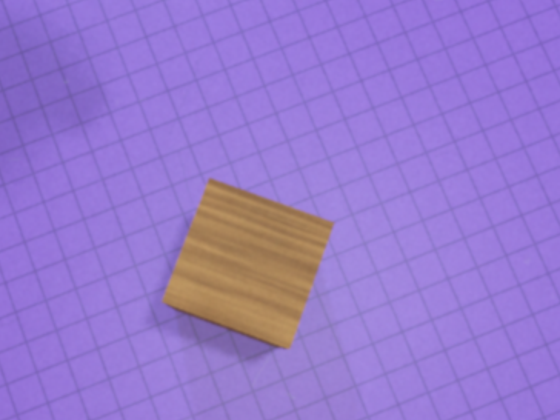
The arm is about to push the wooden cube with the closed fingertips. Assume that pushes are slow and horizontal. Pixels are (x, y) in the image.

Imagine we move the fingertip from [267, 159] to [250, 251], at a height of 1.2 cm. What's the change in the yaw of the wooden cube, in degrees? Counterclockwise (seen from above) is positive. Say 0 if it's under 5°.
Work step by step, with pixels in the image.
In the image, it goes mostly down.
The center of mass is at [246, 270]. Projected to the push's height, it's at [245, 274].
The push's line passes through the center of mass.
Pushing down, through the center of mass, slides it with almost no turn.
Answer: 0
